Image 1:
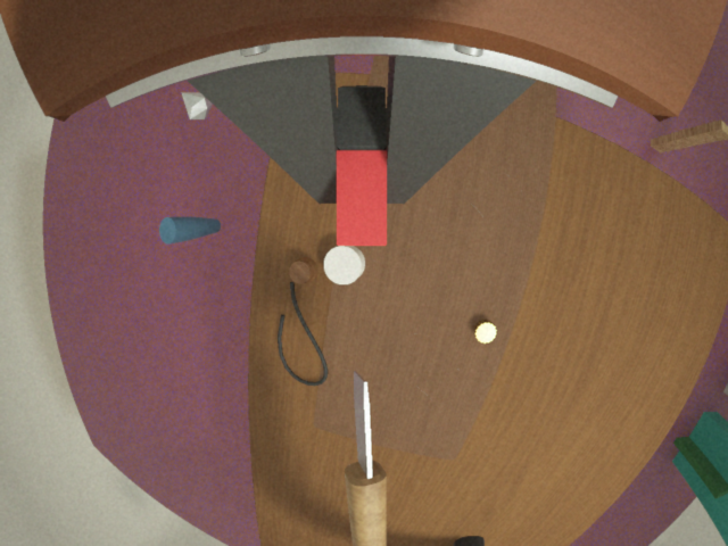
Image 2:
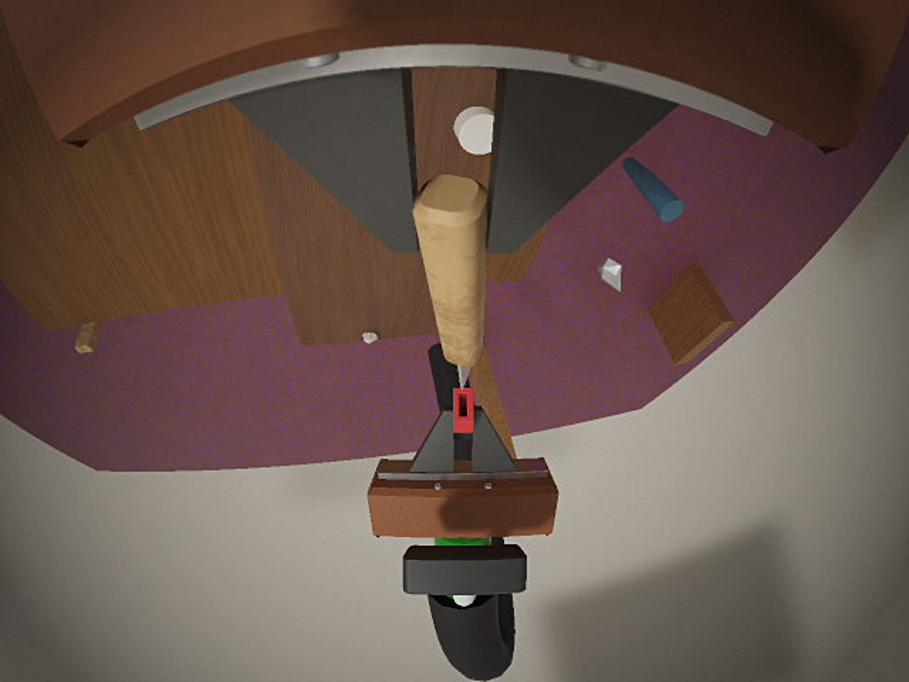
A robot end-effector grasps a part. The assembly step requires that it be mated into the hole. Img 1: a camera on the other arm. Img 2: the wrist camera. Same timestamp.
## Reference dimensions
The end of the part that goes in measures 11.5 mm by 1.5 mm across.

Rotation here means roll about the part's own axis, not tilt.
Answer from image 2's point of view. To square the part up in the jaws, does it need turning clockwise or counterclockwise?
Counterclockwise
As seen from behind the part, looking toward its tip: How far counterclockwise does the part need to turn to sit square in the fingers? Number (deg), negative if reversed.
19
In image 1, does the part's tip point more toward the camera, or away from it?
Toward
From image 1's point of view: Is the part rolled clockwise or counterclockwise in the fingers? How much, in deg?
19° counterclockwise
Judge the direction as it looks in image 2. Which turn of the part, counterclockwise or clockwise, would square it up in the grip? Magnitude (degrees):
19° counterclockwise
